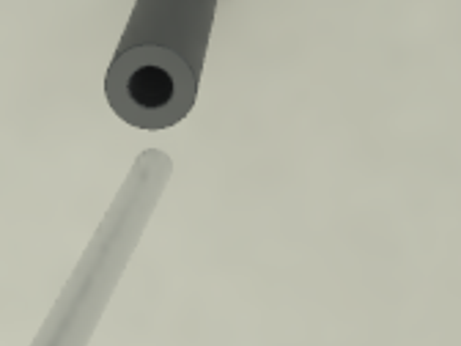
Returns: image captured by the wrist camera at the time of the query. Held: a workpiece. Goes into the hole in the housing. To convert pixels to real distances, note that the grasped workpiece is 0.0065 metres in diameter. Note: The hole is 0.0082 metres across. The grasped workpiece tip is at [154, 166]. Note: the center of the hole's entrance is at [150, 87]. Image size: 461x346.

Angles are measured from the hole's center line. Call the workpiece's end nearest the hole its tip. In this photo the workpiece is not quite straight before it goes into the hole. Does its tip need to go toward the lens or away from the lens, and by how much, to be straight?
Away from the lens, 2°

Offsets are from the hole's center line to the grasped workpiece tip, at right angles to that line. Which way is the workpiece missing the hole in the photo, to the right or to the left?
It's missing it to the right.

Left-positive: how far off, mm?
-4.5 mm
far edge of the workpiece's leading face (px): [149, 183]
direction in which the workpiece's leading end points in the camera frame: [0.12, -0.27, 0.96]
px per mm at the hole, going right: 5.4
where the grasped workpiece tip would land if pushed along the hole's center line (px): [172, 99]
